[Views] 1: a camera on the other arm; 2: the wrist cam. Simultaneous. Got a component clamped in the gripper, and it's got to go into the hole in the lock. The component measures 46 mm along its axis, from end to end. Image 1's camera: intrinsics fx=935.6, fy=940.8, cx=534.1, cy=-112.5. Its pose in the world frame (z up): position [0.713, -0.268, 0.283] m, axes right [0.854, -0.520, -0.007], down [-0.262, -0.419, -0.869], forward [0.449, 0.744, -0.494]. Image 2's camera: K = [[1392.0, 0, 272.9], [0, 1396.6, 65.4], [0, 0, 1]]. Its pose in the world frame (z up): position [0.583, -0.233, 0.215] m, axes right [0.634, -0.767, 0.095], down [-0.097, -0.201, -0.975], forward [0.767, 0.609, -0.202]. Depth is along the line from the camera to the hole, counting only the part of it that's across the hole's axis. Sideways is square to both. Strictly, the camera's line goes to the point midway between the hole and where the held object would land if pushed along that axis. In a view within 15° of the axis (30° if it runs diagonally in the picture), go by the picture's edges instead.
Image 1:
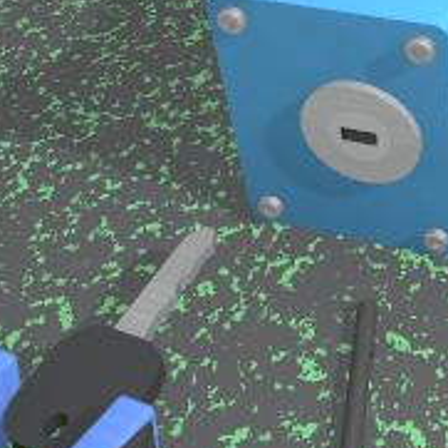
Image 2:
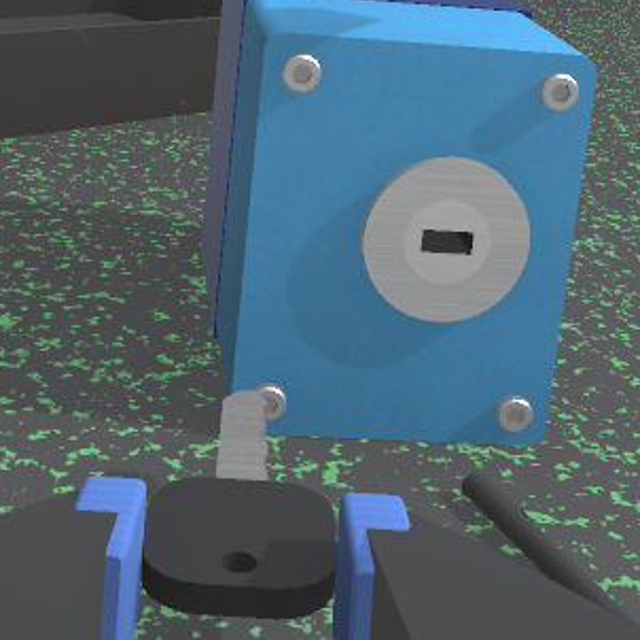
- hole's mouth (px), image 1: (359, 136)
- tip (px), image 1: (211, 232)
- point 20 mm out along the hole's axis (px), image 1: (314, 216)
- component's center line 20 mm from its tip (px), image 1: (145, 318)
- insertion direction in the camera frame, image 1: [0.24, -0.48, 0.84]
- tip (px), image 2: (248, 399)
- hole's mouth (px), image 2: (447, 242)
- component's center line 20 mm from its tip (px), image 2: (244, 474)
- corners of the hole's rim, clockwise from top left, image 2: (423, 229), (474, 232), (471, 254), (420, 251)
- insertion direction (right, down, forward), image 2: [-0.09, -0.21, 0.97]
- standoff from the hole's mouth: 12.9 mm
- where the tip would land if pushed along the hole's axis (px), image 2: (241, 360)
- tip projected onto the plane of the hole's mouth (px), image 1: (243, 184)
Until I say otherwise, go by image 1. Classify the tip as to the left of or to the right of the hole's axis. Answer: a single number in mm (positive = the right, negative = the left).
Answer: -14.9
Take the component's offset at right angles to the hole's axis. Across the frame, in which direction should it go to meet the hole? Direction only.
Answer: right
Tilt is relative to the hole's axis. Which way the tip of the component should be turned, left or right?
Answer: It should be turned to the left.
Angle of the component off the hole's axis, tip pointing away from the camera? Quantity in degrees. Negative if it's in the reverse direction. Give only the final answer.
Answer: -5
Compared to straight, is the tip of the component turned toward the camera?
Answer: Yes
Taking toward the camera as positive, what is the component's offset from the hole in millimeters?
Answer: -31.5 mm
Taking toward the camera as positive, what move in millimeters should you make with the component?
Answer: 31.5 mm
